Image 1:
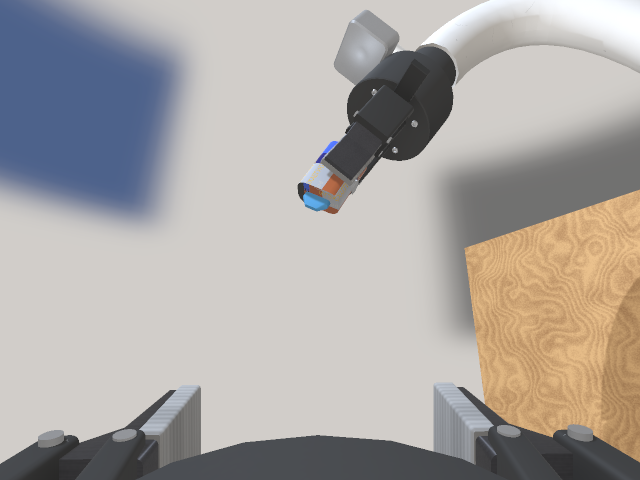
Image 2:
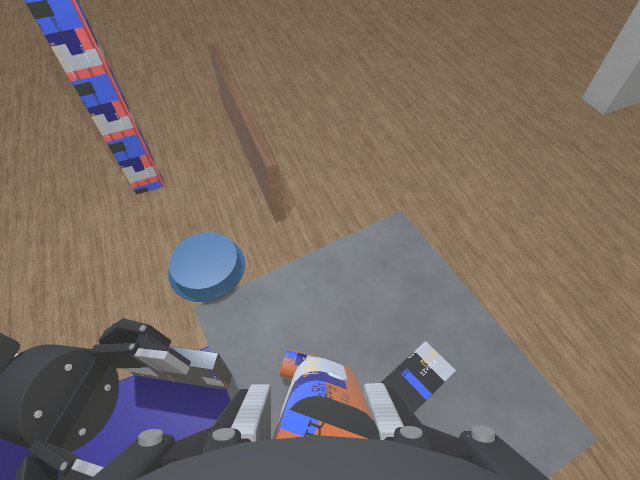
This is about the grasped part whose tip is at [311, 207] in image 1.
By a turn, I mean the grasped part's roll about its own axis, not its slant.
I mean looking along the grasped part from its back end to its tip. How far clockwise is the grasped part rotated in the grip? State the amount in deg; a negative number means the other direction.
20

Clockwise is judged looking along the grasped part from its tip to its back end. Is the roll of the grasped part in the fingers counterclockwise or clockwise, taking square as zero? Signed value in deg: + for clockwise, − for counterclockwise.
-20

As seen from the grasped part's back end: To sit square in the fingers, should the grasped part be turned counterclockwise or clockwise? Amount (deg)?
counterclockwise, 20 degrees
